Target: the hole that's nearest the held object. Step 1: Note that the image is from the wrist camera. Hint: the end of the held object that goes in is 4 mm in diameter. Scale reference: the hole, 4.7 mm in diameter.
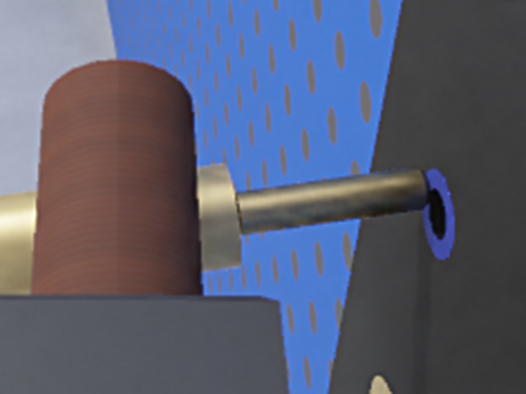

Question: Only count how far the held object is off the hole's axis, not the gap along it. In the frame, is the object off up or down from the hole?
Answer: up
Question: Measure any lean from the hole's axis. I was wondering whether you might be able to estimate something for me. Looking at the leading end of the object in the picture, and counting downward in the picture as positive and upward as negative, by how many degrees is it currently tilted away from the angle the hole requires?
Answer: -3°
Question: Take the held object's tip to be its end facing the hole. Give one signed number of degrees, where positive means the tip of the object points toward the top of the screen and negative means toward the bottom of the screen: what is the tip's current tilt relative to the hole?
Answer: 3
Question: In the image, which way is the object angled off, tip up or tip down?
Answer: Tip up
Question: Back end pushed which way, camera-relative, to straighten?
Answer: Toward the camera.
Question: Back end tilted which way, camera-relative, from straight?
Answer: Away from the camera.
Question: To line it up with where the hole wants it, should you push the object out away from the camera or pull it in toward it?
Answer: Pull in
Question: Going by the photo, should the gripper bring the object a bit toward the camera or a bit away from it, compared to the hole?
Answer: A bit toward the camera, 1.6 mm.
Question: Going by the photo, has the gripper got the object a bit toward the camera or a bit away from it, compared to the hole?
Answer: A bit away from the camera, 1.6 mm.
